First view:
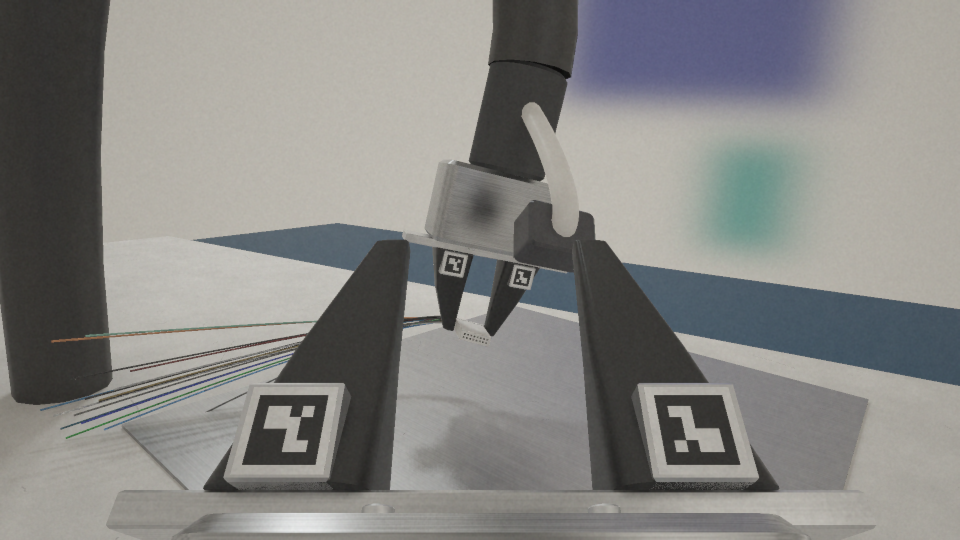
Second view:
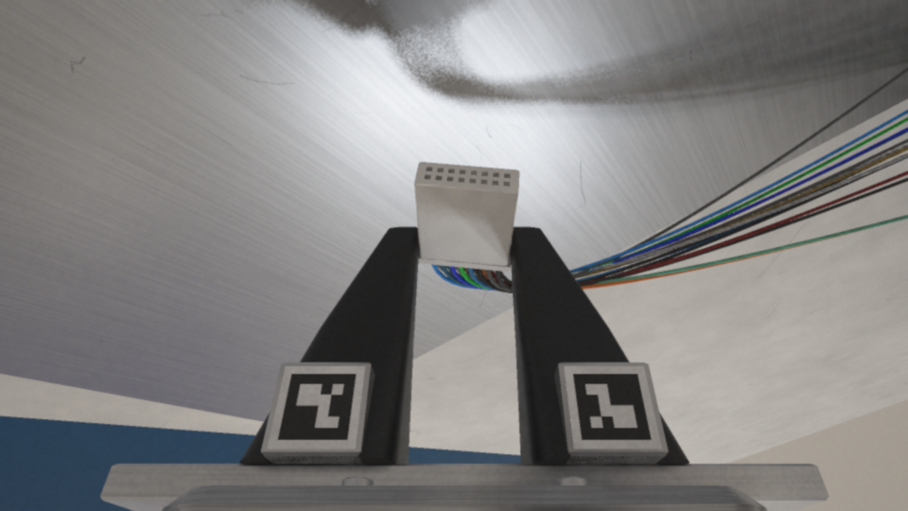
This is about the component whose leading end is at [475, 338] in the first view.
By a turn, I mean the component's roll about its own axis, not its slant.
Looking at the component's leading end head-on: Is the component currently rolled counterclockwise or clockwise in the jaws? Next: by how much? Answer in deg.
Clockwise, 5.7 degrees

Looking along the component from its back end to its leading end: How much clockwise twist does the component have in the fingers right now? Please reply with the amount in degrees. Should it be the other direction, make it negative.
-5.7
